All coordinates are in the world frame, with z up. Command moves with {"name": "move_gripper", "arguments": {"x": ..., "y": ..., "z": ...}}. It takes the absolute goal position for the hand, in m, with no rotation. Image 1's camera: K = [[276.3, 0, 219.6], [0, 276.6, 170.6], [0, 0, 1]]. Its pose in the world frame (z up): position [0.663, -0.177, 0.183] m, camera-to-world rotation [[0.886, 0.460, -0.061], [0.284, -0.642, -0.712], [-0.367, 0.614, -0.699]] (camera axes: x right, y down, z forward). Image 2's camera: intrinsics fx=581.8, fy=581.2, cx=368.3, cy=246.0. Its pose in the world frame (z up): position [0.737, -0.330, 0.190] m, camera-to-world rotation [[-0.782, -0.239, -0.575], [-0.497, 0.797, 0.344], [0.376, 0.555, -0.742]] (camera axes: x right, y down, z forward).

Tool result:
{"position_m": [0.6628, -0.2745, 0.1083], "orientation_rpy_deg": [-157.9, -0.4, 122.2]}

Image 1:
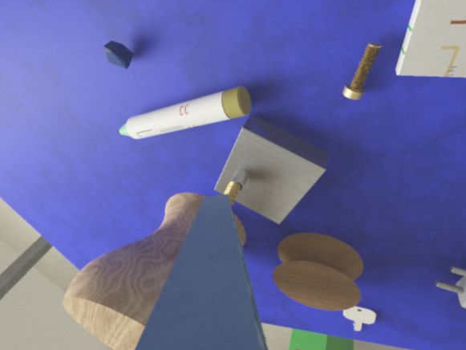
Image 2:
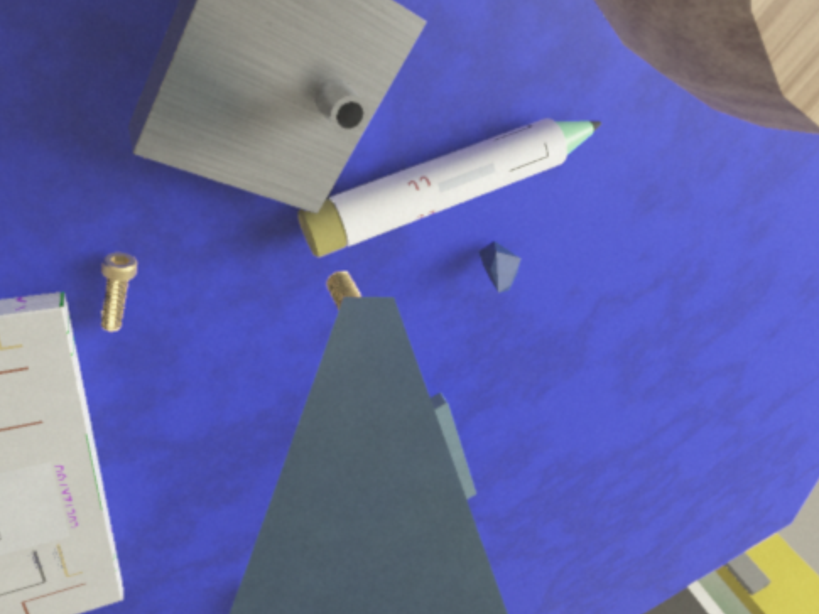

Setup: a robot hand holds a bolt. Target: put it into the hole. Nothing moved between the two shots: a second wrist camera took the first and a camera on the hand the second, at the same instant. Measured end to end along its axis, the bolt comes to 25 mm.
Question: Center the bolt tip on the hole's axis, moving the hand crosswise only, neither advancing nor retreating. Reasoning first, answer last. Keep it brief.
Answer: Now at [0.6628, -0.2745, 0.1083]
Move by [0.0021, -0.0299, 0.0000]
x: 0.6628 + 0.0021 = 0.6649
y: -0.2745 - 0.0299 = -0.3044
z: 0.1083 + 0.0000 = 0.1083
Final answer: {"name": "move_gripper", "arguments": {"x": 0.6649, "y": -0.3044, "z": 0.1083}}
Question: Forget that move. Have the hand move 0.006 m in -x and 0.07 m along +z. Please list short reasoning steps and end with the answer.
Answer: Now at [0.6628, -0.2745, 0.1083]
Move by [-0.0060, 0.0000, 0.0700]
x: 0.6628 - 0.0060 = 0.6568
y: -0.2745 + 0.0000 = -0.2745
z: 0.1083 + 0.0700 = 0.1783
Final answer: {"name": "move_gripper", "arguments": {"x": 0.6568, "y": -0.2745, "z": 0.1783}}
